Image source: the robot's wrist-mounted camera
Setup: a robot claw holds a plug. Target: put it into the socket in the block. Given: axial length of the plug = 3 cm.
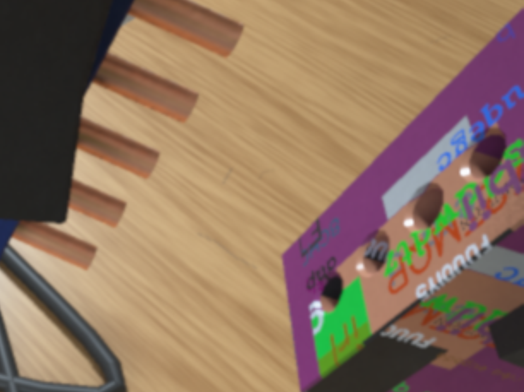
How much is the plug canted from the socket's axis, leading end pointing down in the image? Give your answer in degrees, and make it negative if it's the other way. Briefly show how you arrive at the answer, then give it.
Leading end at (152, 165)
10 mm back along its center line: (64, 125)
If it were straight, that would be at (61, 136)
The difference has a component of 10.8 px up in the image
At about 9.95 px/mm, that's 10.8 / 9.95 = 1.1 mm
Its rear end leans asin(1.1 / 10) = 6° that way, so its leading end points down in the image
=> 6

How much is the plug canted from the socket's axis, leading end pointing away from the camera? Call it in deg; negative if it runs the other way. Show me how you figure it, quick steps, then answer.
Leading end at (152, 165)
10 mm back along its center line: (64, 125)
If it were straight, that would be at (61, 136)
The difference has a component of 2.4 px away from the camera
At about 1.87 px/mm, that's 2.4 / 1.87 = 1.3 mm
Its rear end leans asin(1.3 / 10) = 7° that way, so its leading end points towards the camera
=> -7

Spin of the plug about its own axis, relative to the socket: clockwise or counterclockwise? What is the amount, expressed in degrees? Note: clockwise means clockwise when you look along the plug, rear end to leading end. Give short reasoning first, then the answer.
Across its leading end, its midline runs from (86, 265) to (243, 27)
Matched to the socket, that would run from (87, 262) to (242, 30)
So it's rolled about 2° counterclockwise
=> Counterclockwise, 2°

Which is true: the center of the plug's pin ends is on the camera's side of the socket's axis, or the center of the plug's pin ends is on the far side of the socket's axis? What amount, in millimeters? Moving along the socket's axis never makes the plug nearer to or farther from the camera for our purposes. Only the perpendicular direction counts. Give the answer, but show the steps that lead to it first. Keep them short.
Leading end at (152, 165), socket at (423, 207)
Gap along the axis ≈ 27.4 mm
Pushed straight in, it lands at (389, 239)
Its miss has a component of 19.4 px away from the camera
Scale that way ≈ 5.9 px/mm
Offset = 19.4 / 5.9 = 3.3 mm
=> Far side, 3.3 mm
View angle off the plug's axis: 80°
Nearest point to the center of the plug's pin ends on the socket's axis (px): (176, 128)
